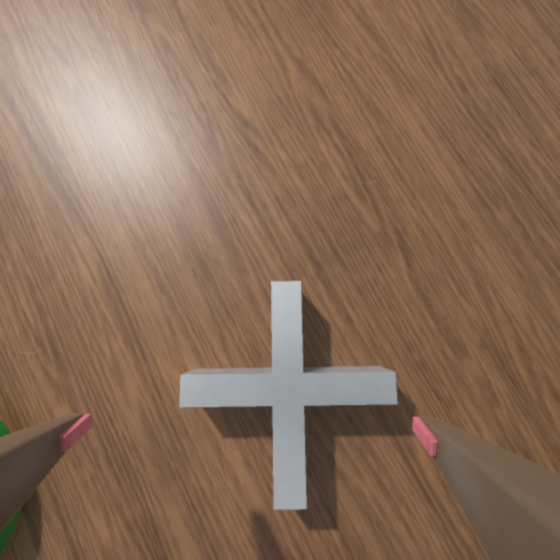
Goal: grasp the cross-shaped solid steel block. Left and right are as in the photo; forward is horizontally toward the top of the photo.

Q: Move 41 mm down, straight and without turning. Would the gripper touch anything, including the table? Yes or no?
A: No
